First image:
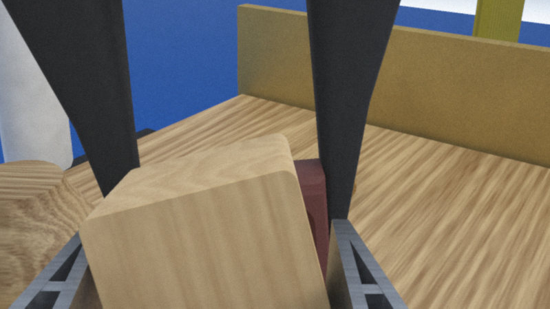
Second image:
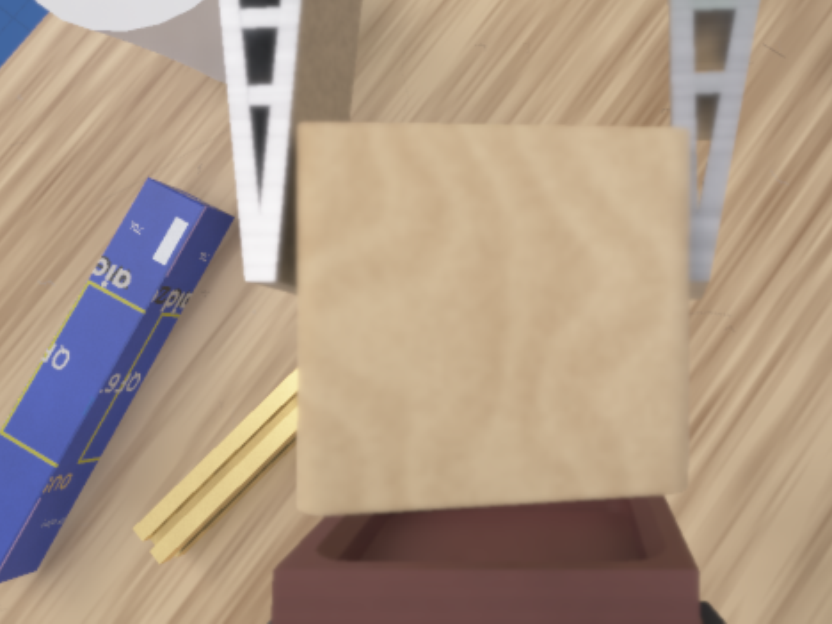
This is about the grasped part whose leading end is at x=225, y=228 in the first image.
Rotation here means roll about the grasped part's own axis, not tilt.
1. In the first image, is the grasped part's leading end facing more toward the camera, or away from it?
away

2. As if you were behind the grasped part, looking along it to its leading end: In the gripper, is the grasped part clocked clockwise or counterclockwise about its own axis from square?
counterclockwise

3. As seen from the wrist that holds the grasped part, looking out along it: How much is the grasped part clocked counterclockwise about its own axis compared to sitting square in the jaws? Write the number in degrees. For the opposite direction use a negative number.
16
